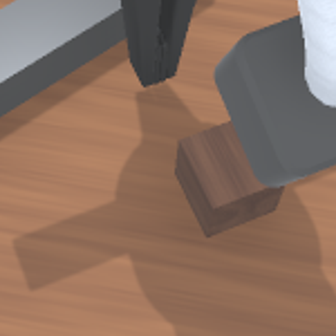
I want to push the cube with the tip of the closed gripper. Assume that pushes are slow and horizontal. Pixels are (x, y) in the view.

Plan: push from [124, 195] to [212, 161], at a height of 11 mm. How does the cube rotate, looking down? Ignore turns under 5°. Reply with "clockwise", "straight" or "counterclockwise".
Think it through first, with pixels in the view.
In the view, it goes mostly right.
The center of mass is at [228, 176].
The push's line passes above the center of mass.
Pushing right, above the center of mass, turns it clockwise.
Answer: clockwise
